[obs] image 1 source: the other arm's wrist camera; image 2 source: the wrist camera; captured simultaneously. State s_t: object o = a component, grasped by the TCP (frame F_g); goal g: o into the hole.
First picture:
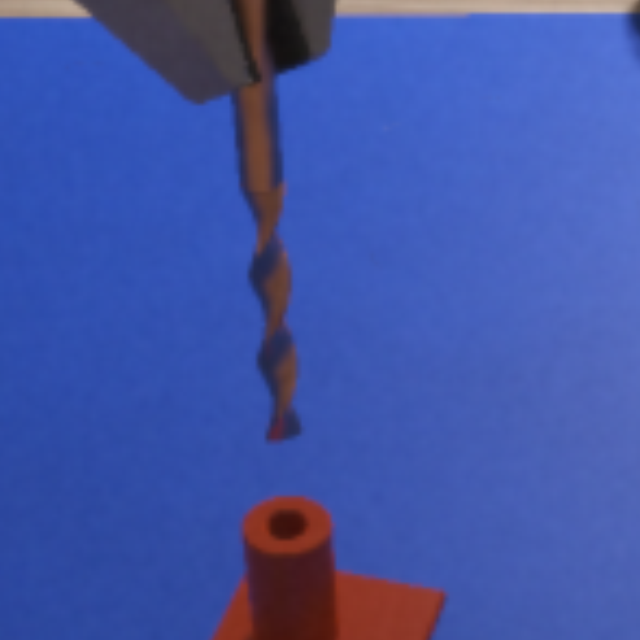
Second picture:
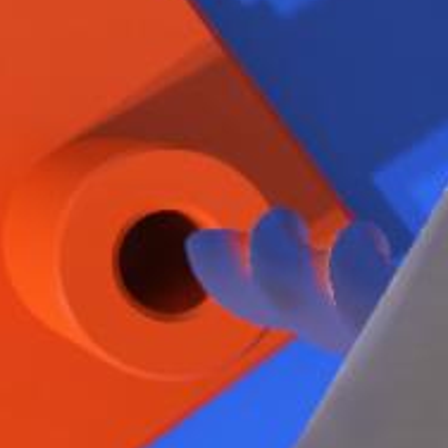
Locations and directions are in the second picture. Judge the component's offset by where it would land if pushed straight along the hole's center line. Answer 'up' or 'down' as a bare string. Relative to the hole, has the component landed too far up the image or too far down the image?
up
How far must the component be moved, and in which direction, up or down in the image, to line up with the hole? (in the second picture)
1.5 mm down
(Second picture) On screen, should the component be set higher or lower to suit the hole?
lower
